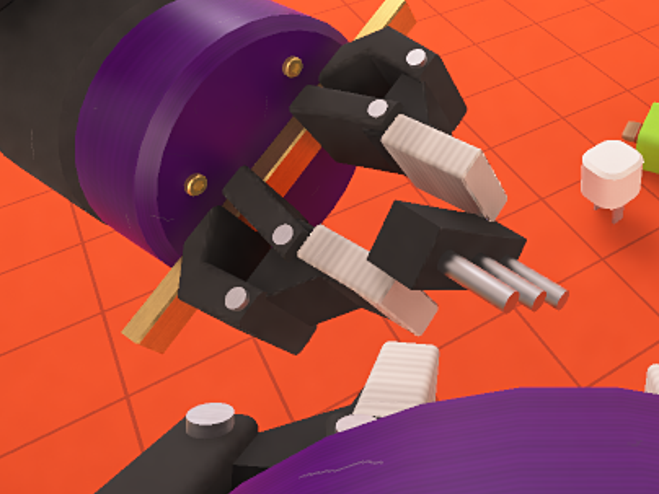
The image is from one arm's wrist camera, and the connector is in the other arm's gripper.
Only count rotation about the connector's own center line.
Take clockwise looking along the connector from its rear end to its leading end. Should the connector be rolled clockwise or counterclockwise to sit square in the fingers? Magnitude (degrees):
22° counterclockwise
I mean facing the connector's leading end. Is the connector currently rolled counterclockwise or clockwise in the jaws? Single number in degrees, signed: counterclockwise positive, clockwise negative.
22
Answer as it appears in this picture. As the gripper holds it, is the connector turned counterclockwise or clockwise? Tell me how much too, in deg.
22° counterclockwise
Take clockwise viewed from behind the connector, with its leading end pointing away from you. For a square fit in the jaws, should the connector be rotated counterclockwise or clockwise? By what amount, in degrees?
22° counterclockwise
